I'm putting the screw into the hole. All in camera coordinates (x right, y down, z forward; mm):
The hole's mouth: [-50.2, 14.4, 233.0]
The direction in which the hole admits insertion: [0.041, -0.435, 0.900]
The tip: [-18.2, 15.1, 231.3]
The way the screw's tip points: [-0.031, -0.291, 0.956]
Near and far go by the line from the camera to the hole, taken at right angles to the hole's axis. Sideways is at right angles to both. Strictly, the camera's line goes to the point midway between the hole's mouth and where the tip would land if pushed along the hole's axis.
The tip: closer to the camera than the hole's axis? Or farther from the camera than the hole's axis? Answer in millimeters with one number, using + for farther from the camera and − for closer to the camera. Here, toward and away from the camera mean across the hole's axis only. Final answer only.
-11.2
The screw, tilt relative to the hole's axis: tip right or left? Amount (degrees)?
1° left
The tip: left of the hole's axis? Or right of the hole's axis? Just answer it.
Right
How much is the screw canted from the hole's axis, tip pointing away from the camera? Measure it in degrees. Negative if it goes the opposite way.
10
